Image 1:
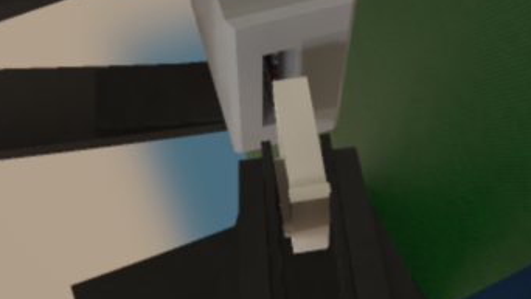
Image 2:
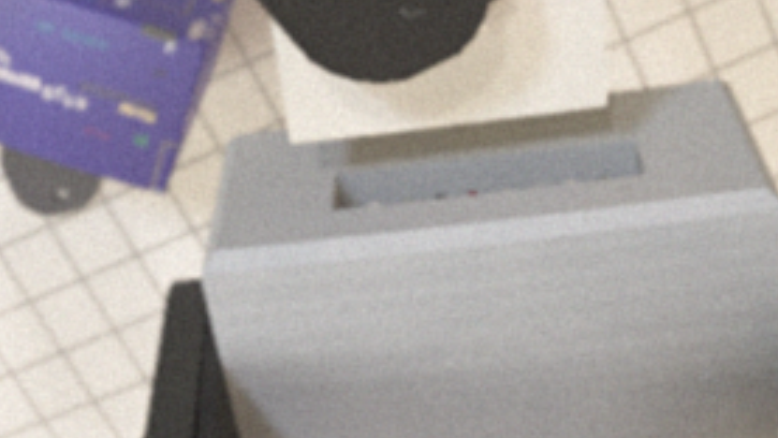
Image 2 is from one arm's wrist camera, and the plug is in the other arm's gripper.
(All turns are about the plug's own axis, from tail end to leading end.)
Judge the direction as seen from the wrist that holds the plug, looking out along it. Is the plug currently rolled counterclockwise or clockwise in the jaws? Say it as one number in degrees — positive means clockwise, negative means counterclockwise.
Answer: 1.7
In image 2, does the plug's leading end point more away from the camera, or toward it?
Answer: away
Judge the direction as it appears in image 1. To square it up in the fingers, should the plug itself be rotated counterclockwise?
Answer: yes
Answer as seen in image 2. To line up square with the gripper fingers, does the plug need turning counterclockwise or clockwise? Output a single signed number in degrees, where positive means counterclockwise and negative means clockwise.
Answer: 1.7
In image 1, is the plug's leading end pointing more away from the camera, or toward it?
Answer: away
